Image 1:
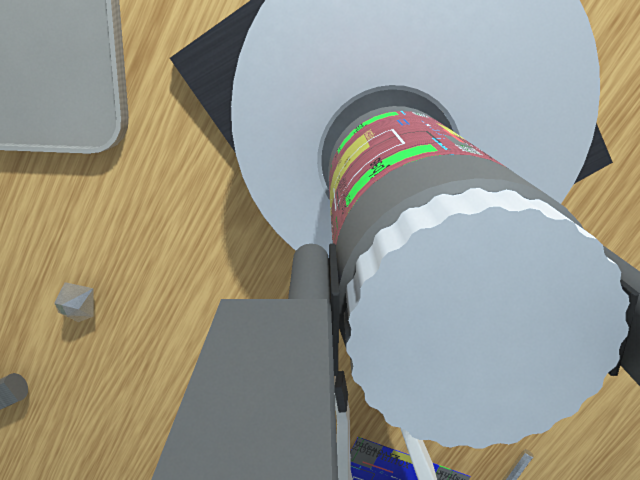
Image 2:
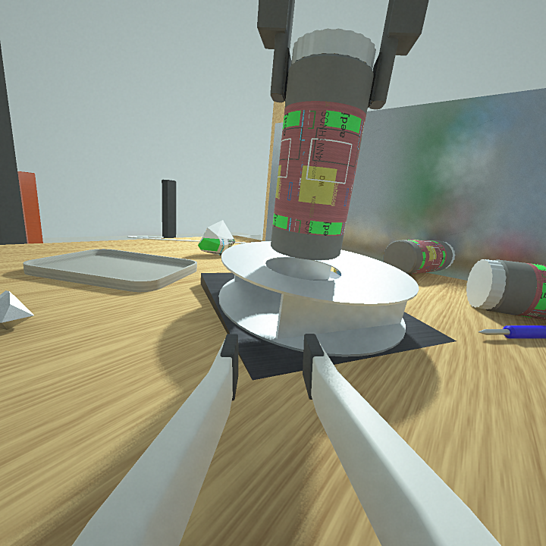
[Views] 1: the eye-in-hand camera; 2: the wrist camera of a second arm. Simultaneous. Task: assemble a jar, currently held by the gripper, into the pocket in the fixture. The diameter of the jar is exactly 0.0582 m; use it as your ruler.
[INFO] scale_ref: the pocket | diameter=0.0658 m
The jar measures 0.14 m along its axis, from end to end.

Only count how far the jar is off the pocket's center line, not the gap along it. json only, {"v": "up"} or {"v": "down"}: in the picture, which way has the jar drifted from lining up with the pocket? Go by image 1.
{"v": "down"}

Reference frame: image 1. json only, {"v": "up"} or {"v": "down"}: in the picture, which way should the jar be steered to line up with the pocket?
{"v": "up"}

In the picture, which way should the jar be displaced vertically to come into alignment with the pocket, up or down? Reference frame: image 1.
Up

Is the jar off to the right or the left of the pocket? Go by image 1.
It's off to the left.

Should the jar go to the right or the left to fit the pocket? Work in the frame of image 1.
It should go to the right.
